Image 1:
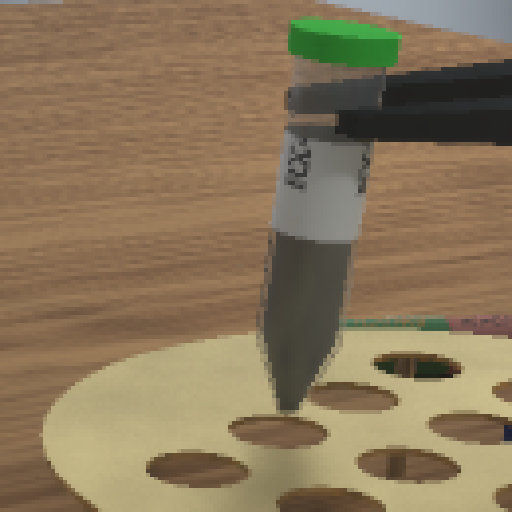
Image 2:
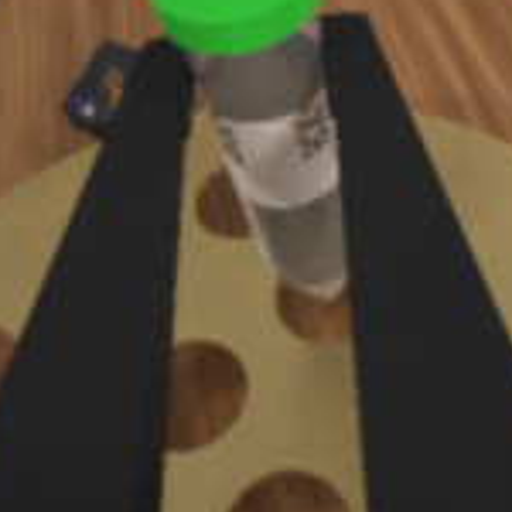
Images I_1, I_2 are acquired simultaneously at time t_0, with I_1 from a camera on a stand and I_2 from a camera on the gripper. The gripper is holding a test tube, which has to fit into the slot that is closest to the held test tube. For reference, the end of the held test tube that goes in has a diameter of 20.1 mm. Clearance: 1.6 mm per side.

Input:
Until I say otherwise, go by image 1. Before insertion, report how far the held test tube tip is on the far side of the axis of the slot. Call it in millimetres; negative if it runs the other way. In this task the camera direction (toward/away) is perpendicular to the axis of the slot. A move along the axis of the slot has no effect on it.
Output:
1.0
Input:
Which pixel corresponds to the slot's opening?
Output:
[278, 431]
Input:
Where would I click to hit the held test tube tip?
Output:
[287, 412]
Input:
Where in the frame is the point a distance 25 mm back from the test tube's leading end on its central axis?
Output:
[302, 309]
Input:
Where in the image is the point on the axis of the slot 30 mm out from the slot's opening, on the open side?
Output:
[287, 306]
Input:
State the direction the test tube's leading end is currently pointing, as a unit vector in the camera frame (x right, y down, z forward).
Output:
[-0.10, 0.91, 0.40]
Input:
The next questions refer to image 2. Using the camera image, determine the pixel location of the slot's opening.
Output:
[329, 293]
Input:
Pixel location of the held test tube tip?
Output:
[327, 288]
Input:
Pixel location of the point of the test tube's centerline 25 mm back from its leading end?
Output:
[307, 219]
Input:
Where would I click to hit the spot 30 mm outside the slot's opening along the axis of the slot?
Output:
[309, 201]
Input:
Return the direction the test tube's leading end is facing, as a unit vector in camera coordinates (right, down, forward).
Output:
[0.14, 0.70, 0.70]
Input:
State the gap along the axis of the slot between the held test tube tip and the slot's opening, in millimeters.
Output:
4.4
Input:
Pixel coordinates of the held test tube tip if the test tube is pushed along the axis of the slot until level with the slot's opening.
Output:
[330, 301]
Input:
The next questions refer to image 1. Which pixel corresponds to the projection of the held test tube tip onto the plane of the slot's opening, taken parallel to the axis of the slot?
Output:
[285, 430]
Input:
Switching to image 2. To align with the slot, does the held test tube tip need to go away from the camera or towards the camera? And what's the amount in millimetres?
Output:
1.9 mm away
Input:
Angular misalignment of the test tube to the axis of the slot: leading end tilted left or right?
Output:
right
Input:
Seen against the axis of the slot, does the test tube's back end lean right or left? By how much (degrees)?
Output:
2 deg left
